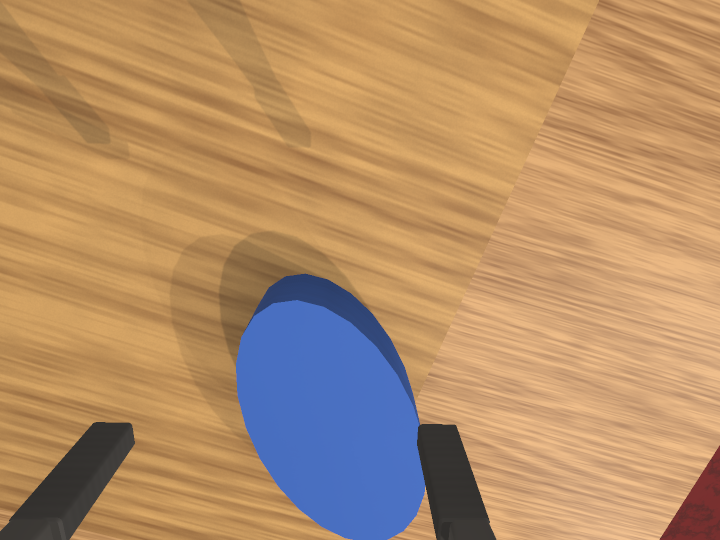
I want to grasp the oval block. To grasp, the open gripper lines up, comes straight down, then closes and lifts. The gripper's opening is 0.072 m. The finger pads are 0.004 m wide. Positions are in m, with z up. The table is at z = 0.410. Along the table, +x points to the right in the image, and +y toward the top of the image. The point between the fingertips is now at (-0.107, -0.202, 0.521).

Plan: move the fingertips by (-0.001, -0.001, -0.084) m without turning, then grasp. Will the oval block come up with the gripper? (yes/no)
no

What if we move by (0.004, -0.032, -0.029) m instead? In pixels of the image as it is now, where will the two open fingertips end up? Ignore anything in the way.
(199, 458) and (414, 459)

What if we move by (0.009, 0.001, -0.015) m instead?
(188, 396) and (440, 398)
